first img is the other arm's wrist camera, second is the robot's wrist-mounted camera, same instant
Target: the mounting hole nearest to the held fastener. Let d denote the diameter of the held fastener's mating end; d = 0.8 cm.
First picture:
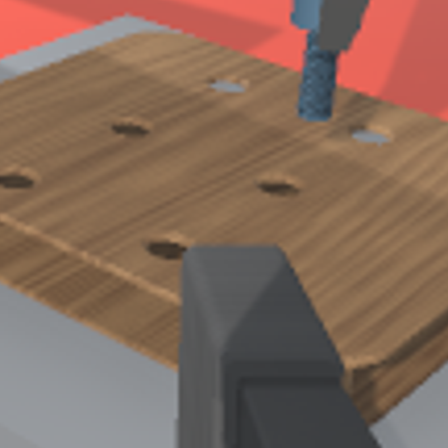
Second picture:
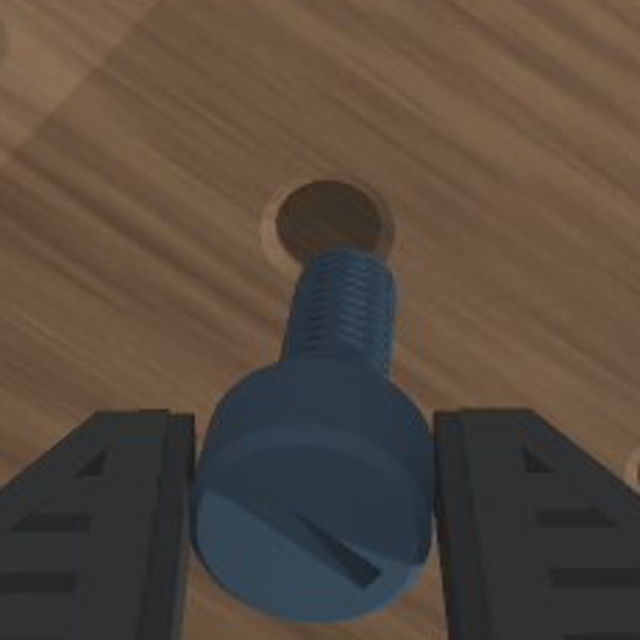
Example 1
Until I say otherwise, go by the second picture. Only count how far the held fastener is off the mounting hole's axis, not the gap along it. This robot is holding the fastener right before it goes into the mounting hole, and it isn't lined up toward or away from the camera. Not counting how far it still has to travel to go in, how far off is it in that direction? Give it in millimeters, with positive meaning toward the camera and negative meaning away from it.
+5.0 mm
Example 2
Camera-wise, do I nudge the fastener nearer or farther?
farther
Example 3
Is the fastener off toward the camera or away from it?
toward
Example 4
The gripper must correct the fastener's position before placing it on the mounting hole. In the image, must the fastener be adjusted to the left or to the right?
To the left
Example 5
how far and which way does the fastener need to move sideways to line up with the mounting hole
1.8 mm left
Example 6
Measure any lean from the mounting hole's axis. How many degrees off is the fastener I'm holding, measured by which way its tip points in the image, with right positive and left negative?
4°
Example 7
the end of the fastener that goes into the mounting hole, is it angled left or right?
right
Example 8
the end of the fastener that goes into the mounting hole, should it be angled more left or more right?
left
